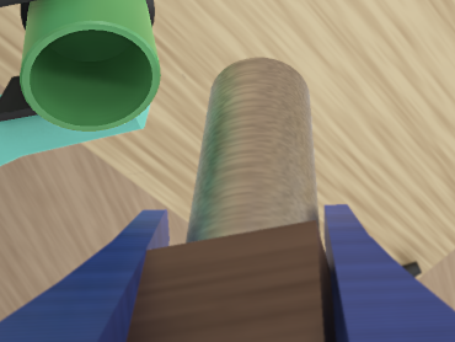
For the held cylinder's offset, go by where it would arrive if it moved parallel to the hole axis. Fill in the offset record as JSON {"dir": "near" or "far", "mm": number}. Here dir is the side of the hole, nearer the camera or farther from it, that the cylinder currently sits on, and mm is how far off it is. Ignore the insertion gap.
{"dir": "far", "mm": 11.3}
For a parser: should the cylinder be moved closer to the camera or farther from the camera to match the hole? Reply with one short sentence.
It should be moved closer to the camera.
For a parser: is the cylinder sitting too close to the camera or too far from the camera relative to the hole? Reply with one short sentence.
It is too far from the camera.
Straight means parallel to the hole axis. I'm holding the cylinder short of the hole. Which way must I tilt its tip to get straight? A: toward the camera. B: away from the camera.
A
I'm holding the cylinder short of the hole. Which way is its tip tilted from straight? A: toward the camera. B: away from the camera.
B
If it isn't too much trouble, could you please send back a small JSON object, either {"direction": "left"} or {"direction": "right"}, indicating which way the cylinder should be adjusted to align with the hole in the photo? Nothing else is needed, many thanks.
{"direction": "left"}
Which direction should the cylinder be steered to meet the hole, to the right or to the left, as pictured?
It should be steered to the left.
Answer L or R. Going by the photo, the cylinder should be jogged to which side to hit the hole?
L
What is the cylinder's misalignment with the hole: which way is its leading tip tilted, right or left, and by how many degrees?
Right, 15 degrees
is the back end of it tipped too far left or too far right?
left
